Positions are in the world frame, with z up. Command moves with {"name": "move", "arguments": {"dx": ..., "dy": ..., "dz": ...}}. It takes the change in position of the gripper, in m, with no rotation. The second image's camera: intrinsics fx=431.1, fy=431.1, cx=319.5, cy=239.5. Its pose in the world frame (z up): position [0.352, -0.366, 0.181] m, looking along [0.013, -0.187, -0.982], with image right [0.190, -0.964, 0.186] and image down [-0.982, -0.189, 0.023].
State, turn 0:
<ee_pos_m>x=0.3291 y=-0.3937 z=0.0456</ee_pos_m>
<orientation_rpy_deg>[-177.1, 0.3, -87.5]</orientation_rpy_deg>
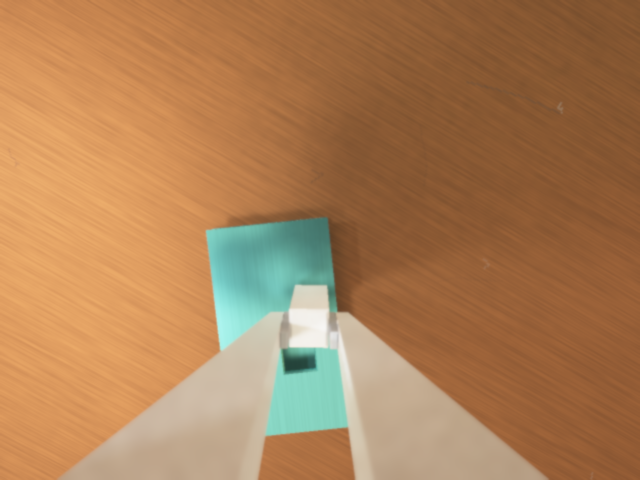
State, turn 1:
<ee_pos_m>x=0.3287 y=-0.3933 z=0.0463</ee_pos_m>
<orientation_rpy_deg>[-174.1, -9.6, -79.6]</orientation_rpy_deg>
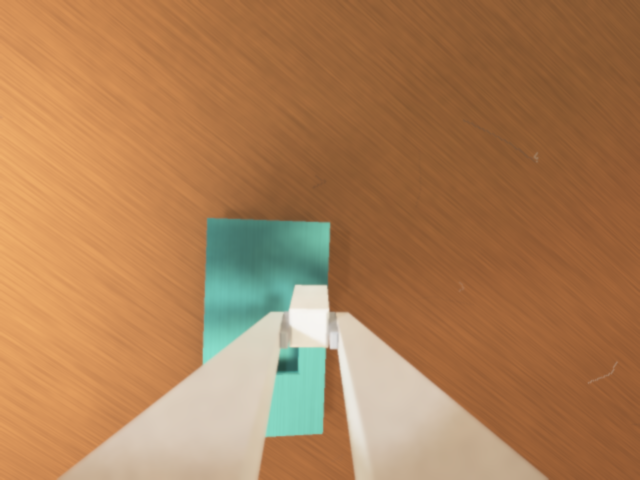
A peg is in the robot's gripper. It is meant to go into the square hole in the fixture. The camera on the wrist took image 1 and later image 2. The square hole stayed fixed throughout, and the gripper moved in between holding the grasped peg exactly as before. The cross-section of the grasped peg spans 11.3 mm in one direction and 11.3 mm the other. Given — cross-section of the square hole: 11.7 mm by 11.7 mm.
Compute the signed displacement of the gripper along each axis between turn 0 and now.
x=-0.0004 y=0.0004 z=0.0007

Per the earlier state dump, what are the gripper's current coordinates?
x=0.3287 y=-0.3933 z=0.0463
